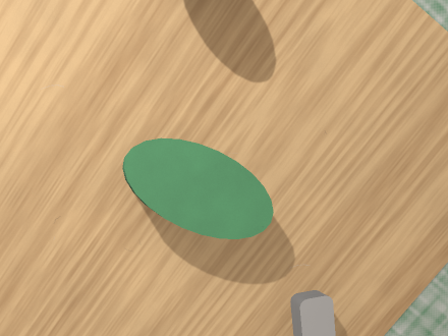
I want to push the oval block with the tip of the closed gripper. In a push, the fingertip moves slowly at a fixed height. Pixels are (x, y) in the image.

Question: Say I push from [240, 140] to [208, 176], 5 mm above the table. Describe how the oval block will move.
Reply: It slides along with almost no turn.
